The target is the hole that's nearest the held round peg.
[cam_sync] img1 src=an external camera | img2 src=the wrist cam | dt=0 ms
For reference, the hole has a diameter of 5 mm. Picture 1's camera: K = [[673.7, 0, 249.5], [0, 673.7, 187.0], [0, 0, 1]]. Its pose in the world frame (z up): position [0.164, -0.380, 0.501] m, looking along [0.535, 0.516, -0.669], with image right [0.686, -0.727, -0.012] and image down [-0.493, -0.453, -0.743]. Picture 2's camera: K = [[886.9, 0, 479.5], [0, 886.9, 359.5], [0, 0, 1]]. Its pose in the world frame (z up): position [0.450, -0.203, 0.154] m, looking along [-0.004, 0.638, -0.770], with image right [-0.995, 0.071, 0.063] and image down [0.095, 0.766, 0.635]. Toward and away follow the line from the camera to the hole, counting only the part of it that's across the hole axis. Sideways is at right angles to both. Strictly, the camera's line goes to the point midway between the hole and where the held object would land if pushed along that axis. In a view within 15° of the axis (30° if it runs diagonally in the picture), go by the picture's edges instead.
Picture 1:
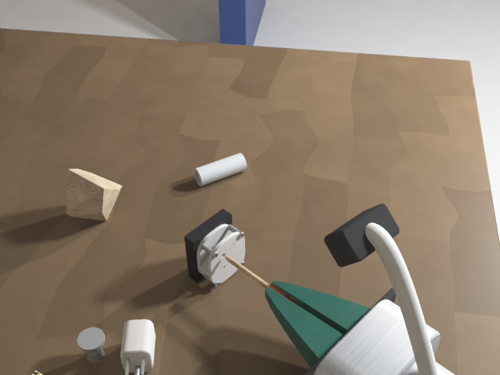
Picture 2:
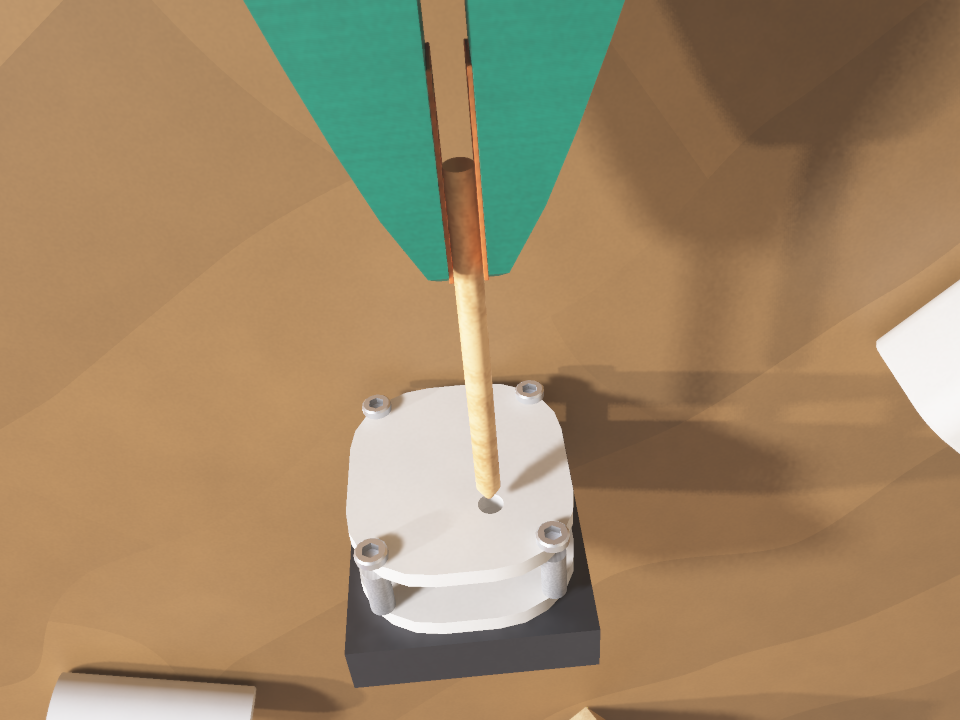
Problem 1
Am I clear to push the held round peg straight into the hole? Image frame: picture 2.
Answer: Yes. It's lined up and straight, so push it straight in.
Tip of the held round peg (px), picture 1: [225, 256]
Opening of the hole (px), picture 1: [223, 255]
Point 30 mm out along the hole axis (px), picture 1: [247, 272]
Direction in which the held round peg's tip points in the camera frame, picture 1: [-0.73, -0.45, 0.52]
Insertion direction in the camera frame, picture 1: [-0.73, -0.45, 0.52]
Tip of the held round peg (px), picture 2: [489, 494]
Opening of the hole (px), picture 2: [490, 503]
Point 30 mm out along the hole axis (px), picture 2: [479, 389]
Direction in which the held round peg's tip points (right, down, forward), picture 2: [0.07, 0.77, 0.64]
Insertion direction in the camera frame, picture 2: [0.07, 0.77, 0.64]
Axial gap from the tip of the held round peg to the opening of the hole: 2.6 mm
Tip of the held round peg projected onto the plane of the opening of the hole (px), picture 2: [490, 504]
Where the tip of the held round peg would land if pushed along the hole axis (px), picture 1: [223, 255]
